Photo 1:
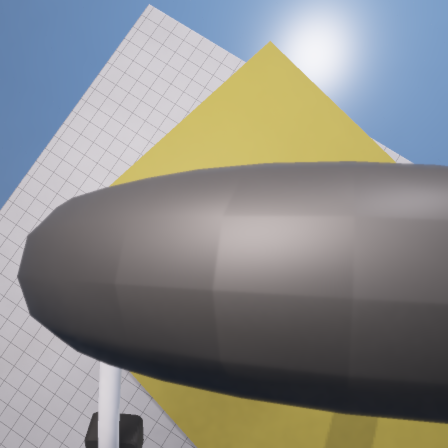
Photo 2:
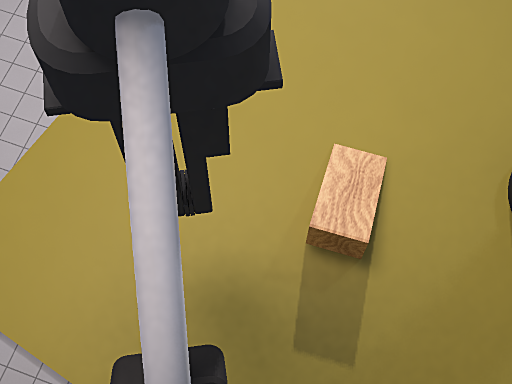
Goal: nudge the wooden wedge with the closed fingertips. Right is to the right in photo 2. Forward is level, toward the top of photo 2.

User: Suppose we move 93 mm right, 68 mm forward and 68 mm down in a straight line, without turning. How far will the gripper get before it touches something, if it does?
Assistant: All the way
